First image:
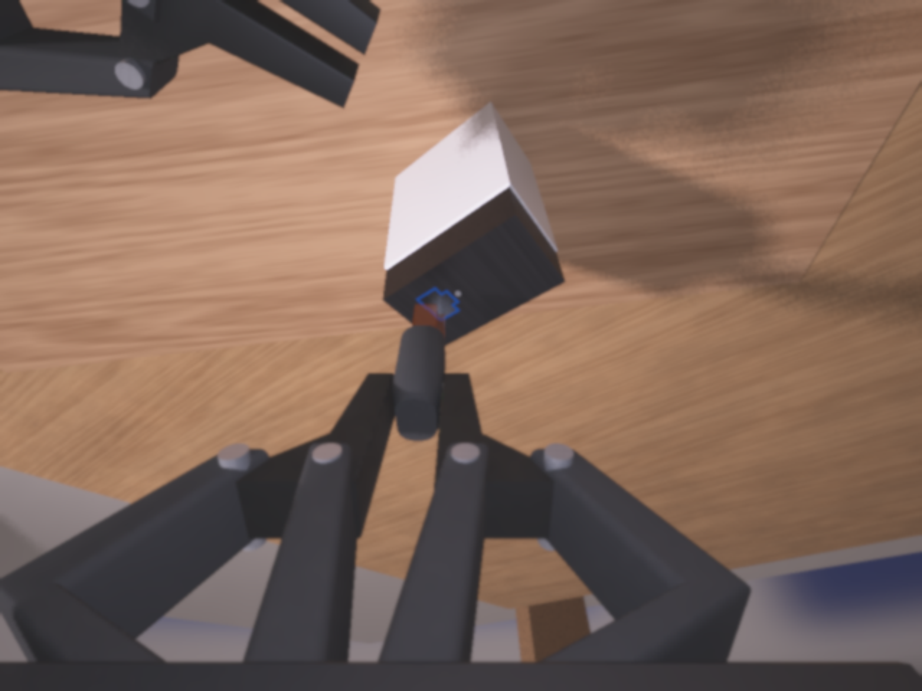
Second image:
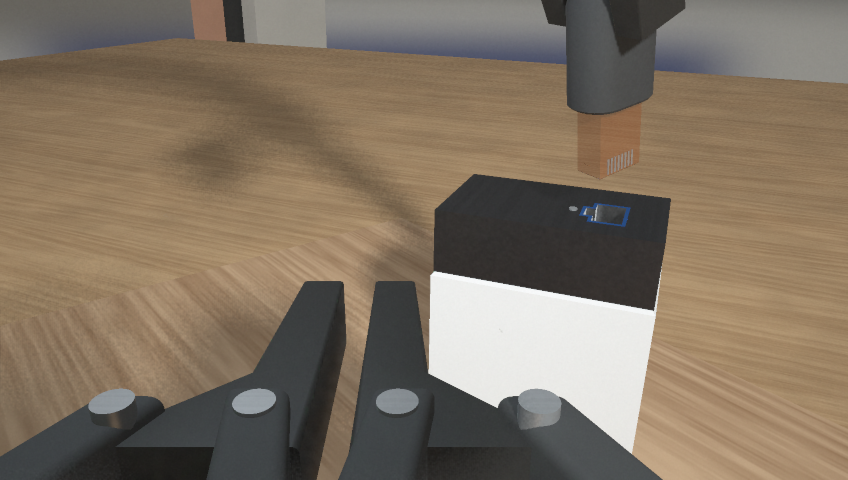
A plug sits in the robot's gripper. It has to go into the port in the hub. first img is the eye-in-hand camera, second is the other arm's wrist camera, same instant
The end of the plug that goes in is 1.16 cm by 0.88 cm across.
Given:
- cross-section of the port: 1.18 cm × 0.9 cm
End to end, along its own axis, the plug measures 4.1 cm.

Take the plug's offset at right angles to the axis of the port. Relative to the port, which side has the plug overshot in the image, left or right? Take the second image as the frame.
Left
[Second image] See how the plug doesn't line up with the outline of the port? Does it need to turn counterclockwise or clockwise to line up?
counterclockwise
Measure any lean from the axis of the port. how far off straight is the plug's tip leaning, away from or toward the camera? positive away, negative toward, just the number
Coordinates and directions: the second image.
+9°
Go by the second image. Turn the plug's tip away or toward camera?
toward
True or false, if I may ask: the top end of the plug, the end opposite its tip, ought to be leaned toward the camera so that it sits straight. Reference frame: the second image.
False
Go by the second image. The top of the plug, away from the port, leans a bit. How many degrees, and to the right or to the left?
5° to the left
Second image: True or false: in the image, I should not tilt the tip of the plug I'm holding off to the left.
False
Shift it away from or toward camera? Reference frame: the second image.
Away
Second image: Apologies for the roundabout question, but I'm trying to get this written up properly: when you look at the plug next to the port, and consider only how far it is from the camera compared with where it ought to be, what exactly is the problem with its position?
It's too close to the camera
